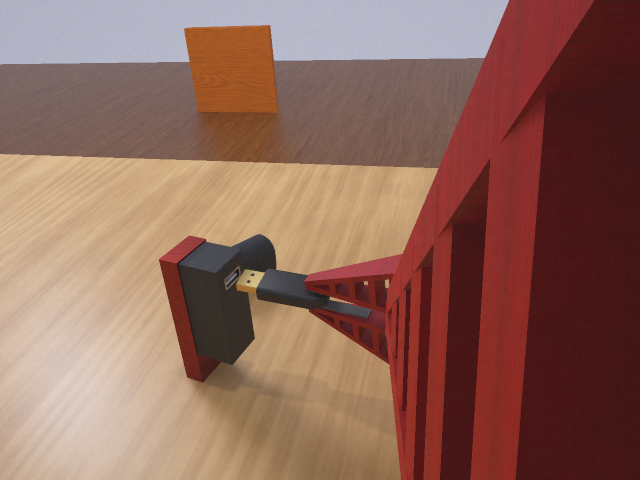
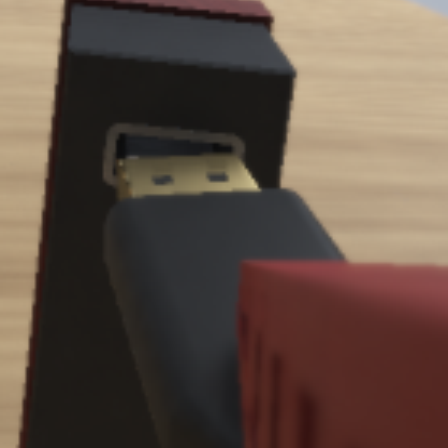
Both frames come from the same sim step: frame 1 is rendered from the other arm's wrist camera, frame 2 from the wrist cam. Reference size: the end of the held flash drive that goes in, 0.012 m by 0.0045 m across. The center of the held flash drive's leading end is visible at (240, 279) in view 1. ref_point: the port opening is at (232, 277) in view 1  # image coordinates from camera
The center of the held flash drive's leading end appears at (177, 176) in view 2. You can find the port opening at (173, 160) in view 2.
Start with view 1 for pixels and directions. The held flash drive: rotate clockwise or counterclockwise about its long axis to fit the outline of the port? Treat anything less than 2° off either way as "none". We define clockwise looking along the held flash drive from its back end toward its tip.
clockwise

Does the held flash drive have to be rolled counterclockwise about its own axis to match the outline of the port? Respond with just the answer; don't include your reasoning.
no

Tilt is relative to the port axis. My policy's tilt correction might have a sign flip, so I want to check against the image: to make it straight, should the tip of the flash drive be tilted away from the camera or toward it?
The tip should be tilted away from the camera.

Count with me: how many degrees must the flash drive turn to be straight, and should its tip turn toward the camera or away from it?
9 degrees, away from the camera.

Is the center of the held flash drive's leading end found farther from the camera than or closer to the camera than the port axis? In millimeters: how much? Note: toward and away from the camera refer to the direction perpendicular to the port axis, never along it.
0 mm

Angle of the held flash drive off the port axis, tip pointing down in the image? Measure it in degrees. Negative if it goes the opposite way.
3

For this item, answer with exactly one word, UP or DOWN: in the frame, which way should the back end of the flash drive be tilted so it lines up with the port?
DOWN

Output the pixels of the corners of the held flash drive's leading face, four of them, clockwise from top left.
(244, 268), (245, 275), (236, 290), (235, 284)

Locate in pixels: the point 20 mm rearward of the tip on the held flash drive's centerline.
(277, 286)

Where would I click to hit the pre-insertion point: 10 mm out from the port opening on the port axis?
(249, 281)

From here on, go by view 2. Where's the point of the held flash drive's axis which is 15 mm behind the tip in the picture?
(212, 247)

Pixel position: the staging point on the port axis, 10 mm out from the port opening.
(180, 195)

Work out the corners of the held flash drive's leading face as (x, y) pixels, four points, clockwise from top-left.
(117, 158), (236, 152), (235, 194), (117, 200)

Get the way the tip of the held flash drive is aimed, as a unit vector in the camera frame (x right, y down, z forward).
[-0.14, -0.27, 0.95]

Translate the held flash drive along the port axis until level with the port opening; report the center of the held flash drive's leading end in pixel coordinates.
(173, 159)

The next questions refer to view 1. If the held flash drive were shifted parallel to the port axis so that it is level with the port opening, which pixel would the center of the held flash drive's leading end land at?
(232, 277)

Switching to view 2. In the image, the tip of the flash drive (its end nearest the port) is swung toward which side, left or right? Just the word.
left
